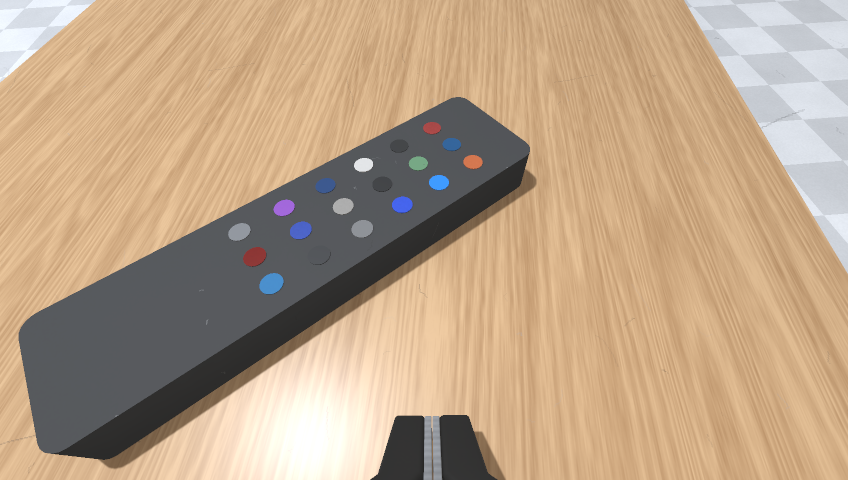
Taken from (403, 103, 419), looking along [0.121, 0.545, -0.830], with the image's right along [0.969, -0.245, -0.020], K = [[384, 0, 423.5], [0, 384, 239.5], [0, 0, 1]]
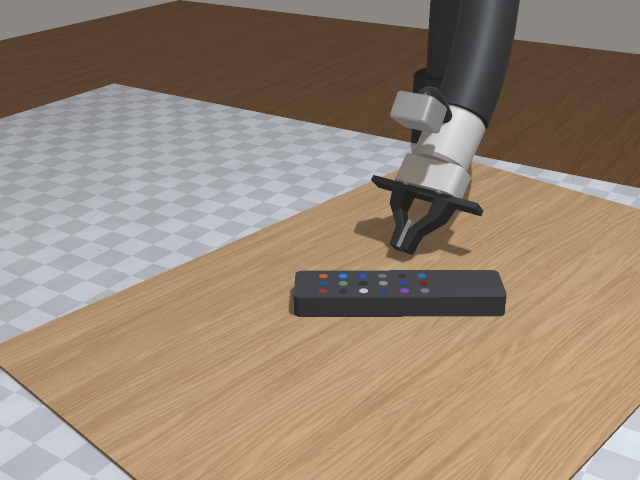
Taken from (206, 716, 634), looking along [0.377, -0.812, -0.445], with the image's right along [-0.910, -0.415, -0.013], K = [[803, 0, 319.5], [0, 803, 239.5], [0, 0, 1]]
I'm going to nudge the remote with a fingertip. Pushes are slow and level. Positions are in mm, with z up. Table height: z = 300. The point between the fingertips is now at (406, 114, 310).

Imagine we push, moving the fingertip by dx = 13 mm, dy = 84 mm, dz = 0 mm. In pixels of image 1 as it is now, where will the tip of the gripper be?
(407, 189)

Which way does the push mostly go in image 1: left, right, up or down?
up

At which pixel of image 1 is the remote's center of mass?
(318, 239)

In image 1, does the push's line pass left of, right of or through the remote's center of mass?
Right of it

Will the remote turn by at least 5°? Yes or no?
Yes
